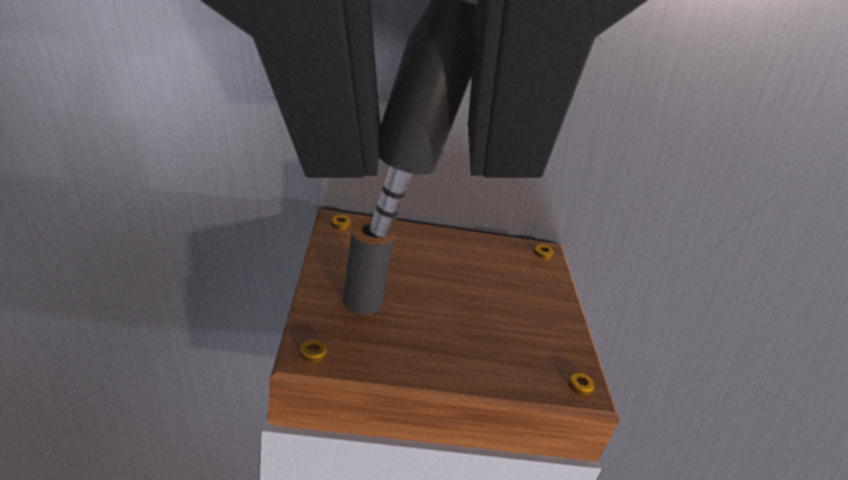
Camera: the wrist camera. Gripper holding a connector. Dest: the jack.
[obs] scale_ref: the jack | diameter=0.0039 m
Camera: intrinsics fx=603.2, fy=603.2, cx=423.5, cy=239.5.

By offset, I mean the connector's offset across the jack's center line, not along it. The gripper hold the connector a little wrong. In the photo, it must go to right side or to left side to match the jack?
Left side

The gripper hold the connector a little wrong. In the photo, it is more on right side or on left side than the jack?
Right side

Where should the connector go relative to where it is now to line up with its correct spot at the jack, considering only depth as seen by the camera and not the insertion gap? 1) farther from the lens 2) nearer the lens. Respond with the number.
1

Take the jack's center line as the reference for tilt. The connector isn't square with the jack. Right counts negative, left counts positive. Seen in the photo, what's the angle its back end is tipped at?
-9°

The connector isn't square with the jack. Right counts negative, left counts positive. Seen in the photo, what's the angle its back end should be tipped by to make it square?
9°
